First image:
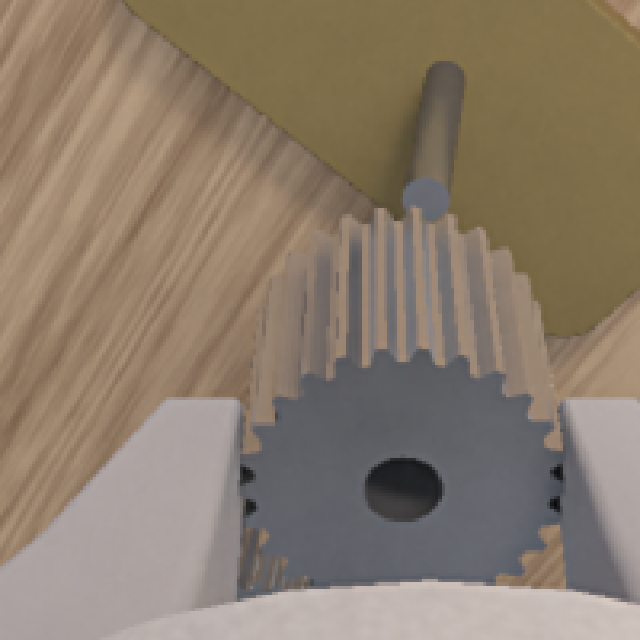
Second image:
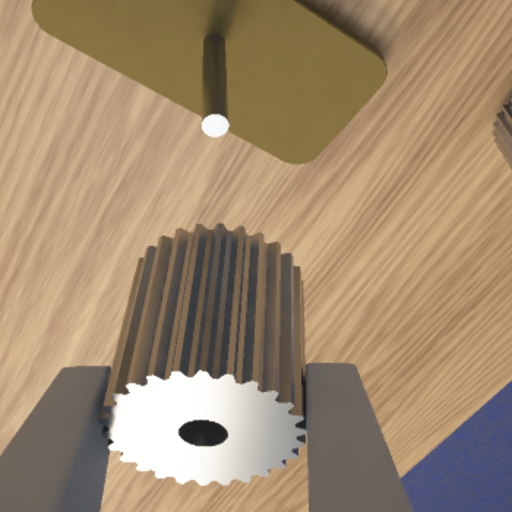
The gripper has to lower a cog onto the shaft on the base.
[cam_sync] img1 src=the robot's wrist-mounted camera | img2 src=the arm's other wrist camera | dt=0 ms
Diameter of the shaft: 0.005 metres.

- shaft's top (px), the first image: (426, 199)
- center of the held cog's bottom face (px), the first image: (398, 336)
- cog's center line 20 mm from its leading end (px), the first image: (402, 467)
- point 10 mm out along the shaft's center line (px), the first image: (419, 243)
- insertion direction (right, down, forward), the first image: [0.10, -0.57, 0.82]
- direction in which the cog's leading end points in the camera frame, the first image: [0.00, -0.56, 0.83]
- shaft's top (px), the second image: (215, 125)
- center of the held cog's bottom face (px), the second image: (219, 284)
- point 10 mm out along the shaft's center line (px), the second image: (215, 157)
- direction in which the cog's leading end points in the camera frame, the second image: [0.02, -0.58, 0.81]
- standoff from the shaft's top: 35.5 mm
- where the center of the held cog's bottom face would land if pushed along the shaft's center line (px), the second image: (217, 143)
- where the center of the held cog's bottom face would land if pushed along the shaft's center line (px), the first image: (427, 164)
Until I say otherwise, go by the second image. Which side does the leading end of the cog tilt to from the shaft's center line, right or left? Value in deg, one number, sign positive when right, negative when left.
6
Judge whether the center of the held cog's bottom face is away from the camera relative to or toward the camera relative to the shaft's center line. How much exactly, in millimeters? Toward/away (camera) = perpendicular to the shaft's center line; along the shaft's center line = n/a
away, 4.1 mm
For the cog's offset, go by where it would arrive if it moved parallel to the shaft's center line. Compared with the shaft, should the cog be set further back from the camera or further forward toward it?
Further forward
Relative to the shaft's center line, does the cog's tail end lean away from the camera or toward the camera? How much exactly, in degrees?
away, 1°
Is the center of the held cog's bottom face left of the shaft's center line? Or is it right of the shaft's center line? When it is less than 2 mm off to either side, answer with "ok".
ok
